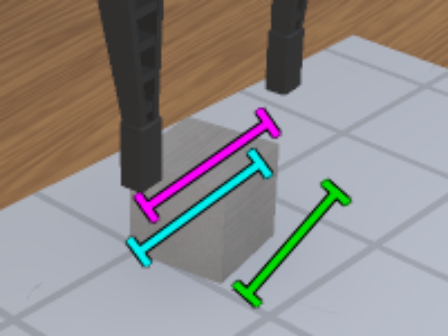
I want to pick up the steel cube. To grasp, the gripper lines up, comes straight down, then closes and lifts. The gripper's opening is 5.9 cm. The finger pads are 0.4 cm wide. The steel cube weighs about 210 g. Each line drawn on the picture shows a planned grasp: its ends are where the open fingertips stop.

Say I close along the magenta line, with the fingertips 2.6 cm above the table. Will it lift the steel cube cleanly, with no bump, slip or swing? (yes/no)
yes
